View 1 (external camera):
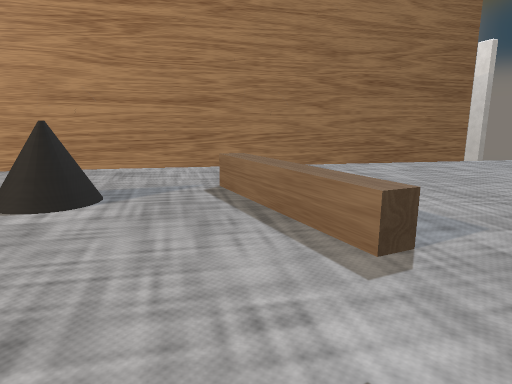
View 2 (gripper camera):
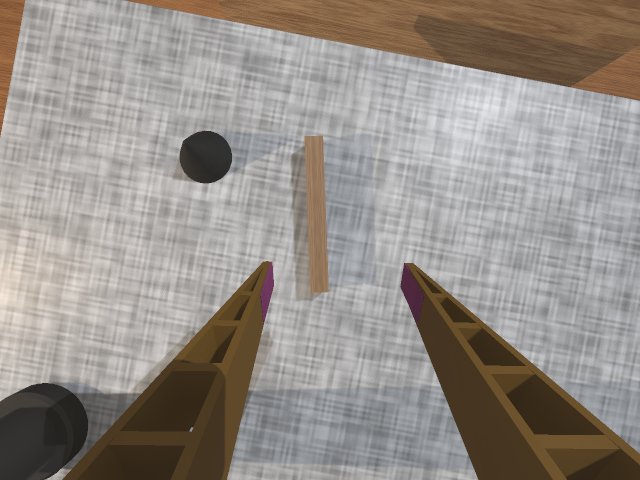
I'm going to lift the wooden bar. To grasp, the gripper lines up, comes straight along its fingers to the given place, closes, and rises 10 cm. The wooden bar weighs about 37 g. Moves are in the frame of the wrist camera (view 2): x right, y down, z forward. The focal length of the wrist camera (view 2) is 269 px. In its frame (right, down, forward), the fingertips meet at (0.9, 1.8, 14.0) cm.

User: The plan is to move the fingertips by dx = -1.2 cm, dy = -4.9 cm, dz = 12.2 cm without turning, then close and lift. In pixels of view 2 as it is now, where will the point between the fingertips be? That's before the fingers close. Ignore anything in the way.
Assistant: (317, 208)

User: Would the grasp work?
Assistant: Yes

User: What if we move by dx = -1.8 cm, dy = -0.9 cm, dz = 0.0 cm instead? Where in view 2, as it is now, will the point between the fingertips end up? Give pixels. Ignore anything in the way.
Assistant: (302, 256)

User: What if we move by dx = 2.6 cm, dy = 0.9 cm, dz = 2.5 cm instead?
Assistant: (377, 283)

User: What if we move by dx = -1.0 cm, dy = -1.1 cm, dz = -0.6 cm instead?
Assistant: (319, 254)

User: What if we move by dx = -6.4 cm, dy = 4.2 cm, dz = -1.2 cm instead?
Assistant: (203, 366)
